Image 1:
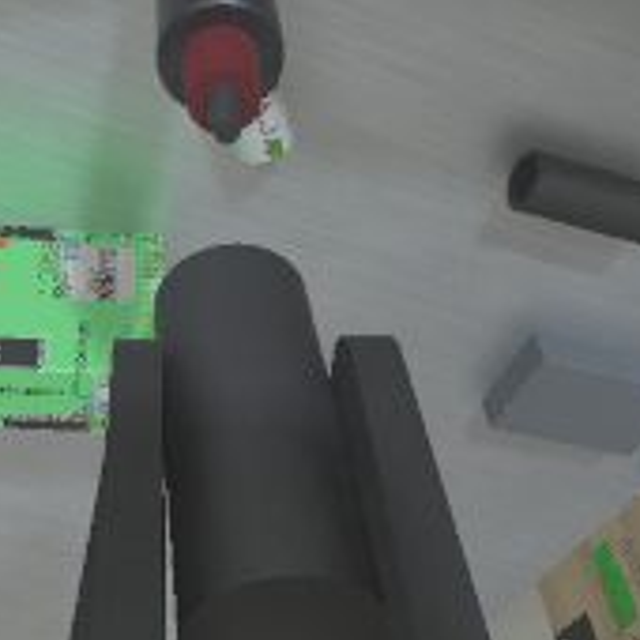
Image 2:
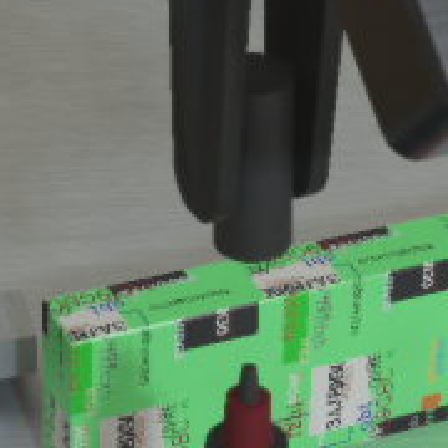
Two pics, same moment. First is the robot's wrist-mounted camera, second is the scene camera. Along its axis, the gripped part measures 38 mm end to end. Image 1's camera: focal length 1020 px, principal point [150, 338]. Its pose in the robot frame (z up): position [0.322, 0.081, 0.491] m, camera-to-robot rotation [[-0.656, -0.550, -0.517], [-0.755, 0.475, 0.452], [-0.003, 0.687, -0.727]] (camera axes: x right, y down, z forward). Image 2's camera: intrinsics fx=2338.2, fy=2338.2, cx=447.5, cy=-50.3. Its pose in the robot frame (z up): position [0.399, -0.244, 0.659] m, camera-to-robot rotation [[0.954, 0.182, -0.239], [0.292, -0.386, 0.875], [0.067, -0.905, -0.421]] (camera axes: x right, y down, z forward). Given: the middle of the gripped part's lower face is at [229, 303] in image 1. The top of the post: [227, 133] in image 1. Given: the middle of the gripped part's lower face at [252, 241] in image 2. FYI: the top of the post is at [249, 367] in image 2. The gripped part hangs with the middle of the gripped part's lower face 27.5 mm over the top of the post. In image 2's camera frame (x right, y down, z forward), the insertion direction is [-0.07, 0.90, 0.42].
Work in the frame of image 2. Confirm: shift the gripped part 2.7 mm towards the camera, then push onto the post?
Not yet. Swing the gripped part's tail end 3° away from the camera, pivoting on its leading end. Then make that move, and push it straight on.
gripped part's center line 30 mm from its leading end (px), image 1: [269, 549]
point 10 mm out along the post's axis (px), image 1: [232, 182]
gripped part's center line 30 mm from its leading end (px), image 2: [253, 109]
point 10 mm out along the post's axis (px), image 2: [251, 325]
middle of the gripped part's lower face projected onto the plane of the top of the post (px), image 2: [248, 359]
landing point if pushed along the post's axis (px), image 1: [217, 151]
